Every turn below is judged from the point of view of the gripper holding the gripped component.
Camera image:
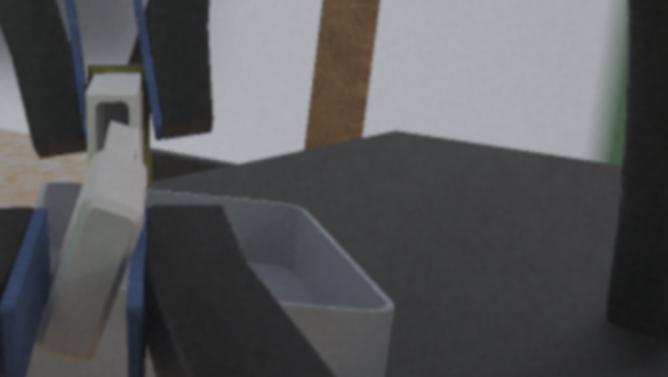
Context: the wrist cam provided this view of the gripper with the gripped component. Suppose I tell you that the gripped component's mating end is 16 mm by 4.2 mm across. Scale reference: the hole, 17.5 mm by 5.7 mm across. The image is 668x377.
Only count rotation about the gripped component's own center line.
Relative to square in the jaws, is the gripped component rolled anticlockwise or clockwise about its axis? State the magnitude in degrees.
Clockwise, 21°
